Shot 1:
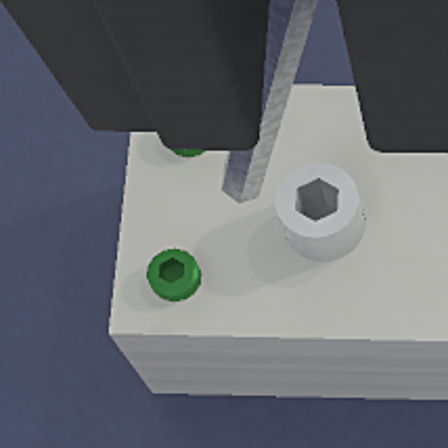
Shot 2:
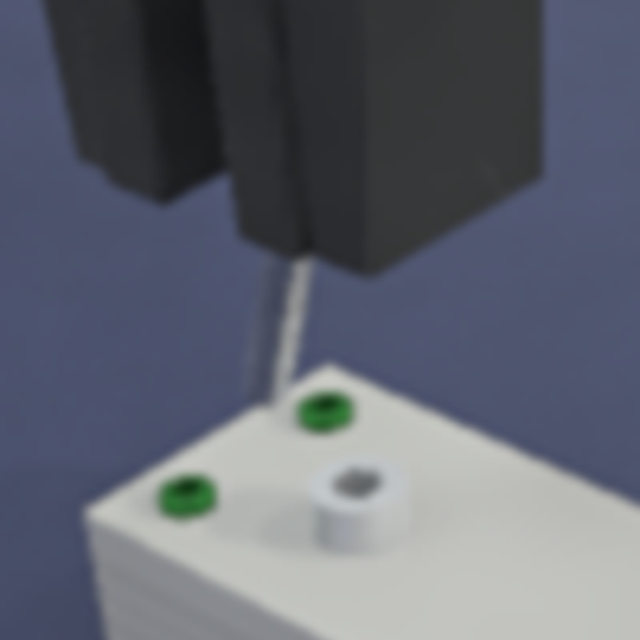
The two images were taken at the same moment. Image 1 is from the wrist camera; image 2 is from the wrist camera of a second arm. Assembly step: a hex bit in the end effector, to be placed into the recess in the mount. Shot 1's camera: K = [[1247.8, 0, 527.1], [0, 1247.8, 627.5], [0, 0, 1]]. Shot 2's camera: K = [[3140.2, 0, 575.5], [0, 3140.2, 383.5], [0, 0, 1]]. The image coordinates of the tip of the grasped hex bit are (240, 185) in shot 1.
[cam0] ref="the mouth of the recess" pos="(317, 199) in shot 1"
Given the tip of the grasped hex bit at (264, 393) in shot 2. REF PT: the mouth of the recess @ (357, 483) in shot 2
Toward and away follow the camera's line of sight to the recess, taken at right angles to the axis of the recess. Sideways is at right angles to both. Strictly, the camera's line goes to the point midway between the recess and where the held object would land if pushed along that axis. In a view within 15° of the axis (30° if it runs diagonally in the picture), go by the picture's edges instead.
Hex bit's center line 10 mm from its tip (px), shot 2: (280, 298)
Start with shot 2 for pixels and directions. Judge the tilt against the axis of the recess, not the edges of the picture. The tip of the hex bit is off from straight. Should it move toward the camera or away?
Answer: toward
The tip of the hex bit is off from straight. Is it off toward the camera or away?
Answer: away
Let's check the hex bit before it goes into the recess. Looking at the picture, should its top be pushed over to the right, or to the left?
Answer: Left
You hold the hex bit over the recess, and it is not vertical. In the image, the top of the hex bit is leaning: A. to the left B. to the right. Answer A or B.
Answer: B
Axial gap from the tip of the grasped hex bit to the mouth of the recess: 8.0 mm
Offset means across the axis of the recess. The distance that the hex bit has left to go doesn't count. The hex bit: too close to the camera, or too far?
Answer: Too far
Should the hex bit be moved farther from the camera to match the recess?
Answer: No
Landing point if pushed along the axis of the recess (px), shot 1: (261, 237)
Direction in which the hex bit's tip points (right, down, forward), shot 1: [-0.35, 0.17, 0.92]
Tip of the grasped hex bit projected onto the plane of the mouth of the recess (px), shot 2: (277, 485)
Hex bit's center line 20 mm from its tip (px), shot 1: (280, 34)
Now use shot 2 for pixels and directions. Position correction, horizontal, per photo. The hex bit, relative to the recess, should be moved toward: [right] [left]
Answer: Right
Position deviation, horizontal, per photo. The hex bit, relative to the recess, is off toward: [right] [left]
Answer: Left
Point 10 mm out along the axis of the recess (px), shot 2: (343, 367)
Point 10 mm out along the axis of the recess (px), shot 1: (295, 129)
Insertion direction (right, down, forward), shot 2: [0.06, 0.84, 0.53]
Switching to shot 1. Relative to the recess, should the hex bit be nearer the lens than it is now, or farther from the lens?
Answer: Farther
